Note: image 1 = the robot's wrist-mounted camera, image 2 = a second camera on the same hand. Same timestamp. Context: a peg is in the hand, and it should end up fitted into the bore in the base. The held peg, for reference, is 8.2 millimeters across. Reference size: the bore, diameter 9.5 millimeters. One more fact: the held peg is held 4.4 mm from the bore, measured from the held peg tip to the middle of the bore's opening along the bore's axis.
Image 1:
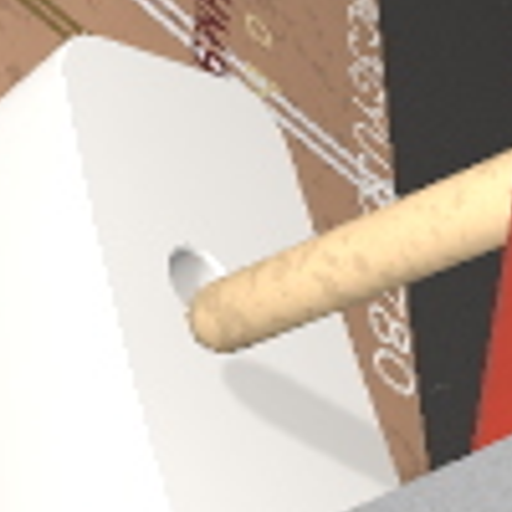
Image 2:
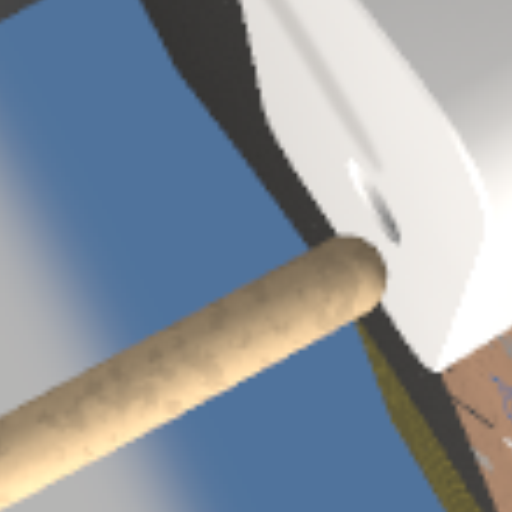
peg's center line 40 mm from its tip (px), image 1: (486, 206)
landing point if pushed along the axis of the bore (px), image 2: (416, 236)

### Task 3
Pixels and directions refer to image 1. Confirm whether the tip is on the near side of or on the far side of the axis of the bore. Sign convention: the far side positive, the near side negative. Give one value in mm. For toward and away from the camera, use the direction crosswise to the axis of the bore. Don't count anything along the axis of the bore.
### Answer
-10.6

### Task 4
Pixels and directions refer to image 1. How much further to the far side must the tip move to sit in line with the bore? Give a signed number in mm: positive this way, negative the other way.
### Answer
+10.6
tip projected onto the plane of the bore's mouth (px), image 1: (174, 343)
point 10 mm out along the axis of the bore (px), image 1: (257, 247)
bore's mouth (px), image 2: (374, 202)
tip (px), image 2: (380, 258)
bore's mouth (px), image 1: (201, 283)

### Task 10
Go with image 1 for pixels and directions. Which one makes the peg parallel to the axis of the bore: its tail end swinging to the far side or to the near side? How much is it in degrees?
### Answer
far side, 3 degrees

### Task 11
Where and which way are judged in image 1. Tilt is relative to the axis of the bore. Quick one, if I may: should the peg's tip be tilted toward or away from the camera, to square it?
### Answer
Toward
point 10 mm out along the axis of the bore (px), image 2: (299, 248)

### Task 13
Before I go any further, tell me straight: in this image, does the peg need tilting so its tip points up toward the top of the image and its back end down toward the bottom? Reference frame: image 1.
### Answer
No
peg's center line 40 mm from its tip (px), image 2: (36, 443)
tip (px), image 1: (199, 327)

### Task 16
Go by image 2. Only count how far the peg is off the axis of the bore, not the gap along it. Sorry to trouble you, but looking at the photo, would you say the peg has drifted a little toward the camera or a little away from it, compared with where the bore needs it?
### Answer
toward
